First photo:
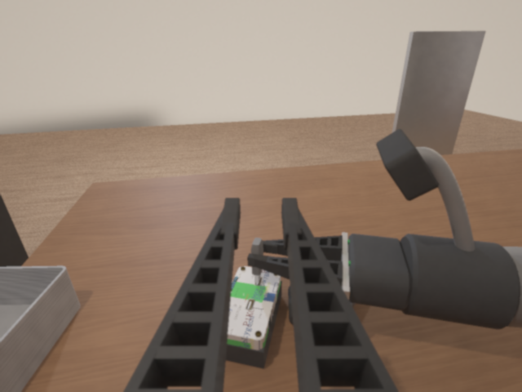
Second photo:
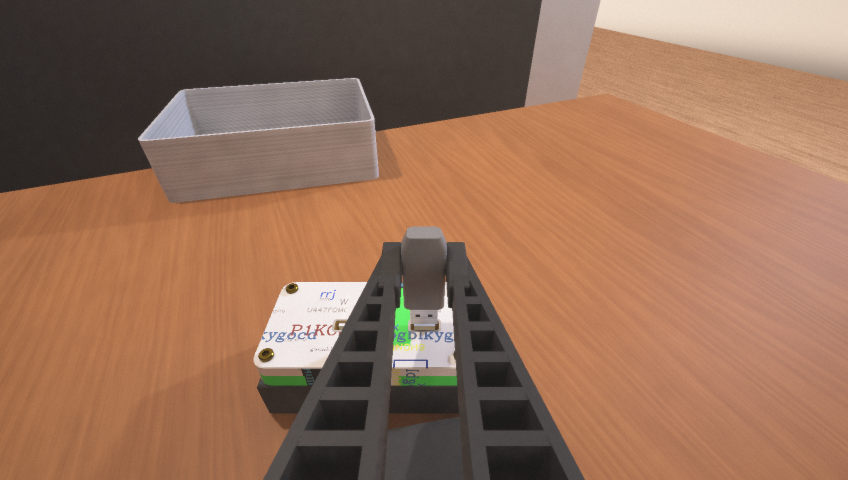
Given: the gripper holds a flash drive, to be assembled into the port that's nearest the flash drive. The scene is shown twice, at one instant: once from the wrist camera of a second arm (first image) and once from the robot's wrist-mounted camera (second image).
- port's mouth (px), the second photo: (424, 325)
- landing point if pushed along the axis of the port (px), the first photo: (258, 281)
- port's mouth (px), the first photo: (258, 280)
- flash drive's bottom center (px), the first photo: (258, 279)
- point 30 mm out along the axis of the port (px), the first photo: (258, 258)
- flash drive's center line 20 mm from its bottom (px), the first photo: (257, 264)
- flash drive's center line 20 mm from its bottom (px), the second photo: (423, 288)
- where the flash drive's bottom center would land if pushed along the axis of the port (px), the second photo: (423, 324)
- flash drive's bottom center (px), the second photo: (423, 320)
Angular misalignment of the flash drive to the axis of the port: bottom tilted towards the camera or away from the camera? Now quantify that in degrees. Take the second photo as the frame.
0 degrees
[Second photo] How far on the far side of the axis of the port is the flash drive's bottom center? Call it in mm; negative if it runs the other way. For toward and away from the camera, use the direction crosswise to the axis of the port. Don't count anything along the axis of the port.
+1
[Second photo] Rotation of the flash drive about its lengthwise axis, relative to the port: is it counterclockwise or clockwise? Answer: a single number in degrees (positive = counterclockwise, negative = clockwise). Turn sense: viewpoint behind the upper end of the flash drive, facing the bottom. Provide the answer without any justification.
0
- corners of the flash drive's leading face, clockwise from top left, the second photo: (410, 316), (437, 316), (437, 324), (410, 324)
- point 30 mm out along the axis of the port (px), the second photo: (424, 276)
